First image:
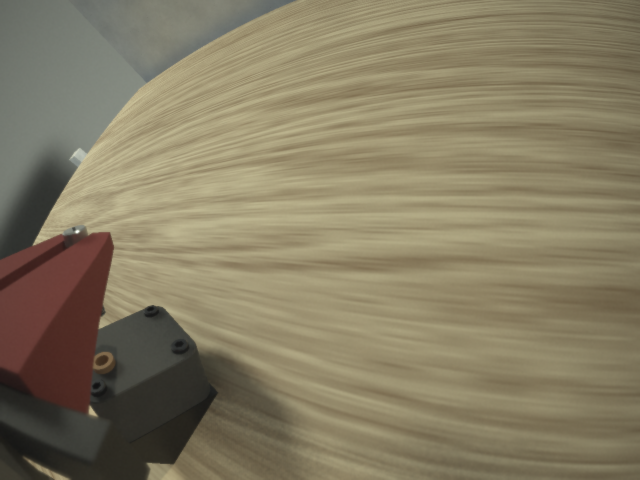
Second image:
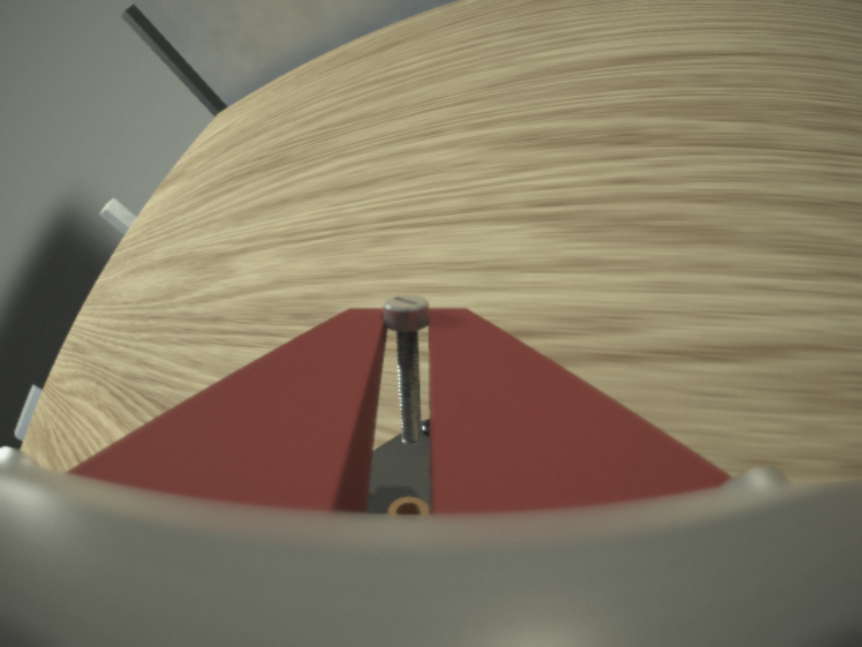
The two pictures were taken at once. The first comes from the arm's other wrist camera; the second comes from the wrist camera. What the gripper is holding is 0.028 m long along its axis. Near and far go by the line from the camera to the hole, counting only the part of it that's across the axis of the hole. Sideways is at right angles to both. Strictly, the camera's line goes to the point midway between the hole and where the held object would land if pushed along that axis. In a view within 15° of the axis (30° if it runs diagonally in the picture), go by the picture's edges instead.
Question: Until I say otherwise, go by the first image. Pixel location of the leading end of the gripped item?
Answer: (100, 314)
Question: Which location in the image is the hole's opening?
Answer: (101, 360)
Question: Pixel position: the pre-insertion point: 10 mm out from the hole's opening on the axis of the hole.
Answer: (89, 336)
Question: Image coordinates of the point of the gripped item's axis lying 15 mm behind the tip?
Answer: (85, 270)
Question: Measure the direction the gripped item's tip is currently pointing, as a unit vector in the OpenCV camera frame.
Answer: [0.02, 0.92, 0.40]
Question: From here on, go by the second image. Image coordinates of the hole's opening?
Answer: (408, 511)
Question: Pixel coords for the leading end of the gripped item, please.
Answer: (411, 439)
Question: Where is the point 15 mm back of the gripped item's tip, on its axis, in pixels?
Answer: (408, 370)
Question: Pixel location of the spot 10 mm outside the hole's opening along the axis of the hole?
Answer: (406, 476)
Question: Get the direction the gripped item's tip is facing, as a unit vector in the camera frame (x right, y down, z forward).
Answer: [0.02, 0.92, 0.40]
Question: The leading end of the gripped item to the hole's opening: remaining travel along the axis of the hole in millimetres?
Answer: 12.7 mm
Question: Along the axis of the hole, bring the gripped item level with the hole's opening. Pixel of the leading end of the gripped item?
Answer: (413, 485)
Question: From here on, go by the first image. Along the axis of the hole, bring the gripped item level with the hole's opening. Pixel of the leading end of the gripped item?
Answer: (114, 345)
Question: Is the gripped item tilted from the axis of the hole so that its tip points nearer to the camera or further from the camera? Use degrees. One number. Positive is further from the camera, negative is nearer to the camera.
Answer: -2
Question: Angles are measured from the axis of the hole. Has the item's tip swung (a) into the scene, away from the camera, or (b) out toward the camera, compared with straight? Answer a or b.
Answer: b
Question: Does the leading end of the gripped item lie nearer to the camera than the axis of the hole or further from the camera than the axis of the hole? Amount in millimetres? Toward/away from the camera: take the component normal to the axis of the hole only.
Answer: Further, 4.5 mm
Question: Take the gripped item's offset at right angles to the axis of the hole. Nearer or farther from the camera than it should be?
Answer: farther
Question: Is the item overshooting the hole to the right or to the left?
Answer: right
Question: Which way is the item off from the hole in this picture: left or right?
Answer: right
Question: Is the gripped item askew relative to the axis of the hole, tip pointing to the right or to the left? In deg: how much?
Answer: Left, 1°
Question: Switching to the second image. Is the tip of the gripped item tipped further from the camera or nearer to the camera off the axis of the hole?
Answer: Nearer
